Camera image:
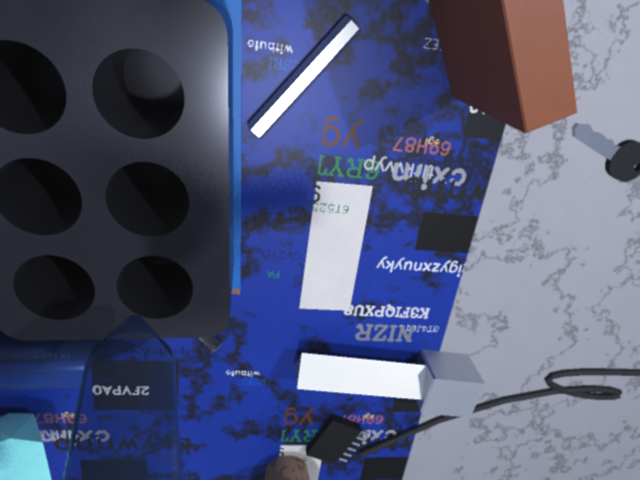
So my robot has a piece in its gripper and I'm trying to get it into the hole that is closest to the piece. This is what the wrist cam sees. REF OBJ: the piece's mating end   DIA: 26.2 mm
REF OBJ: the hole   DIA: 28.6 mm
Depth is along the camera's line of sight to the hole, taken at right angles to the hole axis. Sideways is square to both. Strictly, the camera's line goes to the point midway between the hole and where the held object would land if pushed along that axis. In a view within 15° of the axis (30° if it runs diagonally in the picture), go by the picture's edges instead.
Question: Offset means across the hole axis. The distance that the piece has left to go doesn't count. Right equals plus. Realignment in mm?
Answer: 3.0 mm

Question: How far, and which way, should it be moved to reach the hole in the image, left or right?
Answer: 3.0 mm right

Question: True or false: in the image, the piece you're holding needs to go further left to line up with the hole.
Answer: False

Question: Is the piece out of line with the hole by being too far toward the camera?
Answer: No

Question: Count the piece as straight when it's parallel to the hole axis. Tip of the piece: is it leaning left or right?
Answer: Left.
